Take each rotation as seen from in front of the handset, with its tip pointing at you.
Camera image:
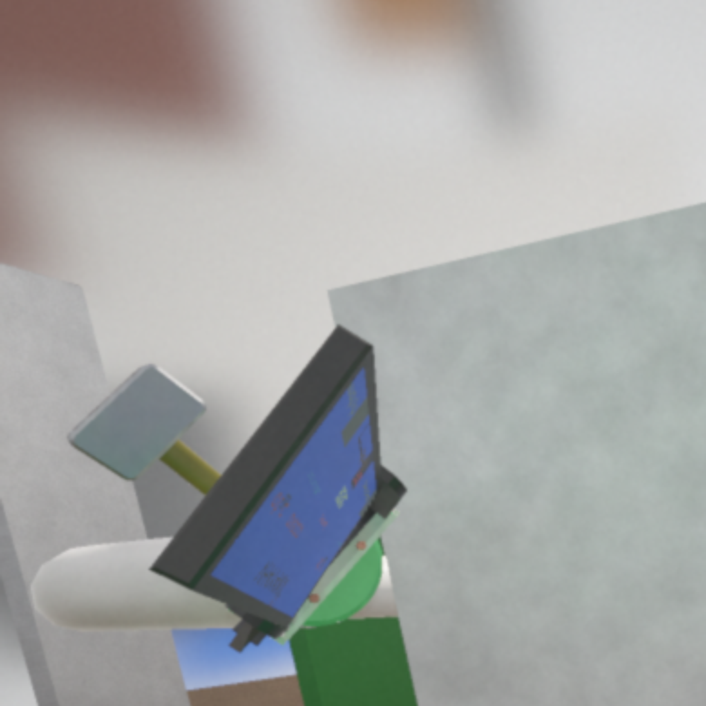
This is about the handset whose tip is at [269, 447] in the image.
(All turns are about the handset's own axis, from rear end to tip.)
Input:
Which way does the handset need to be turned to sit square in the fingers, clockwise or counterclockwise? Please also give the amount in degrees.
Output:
7.9° clockwise
